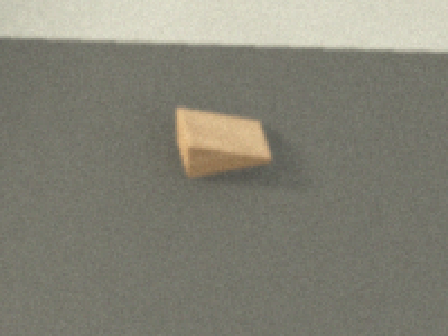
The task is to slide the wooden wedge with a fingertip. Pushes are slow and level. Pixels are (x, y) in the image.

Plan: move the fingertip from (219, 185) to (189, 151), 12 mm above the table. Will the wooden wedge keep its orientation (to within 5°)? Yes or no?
No
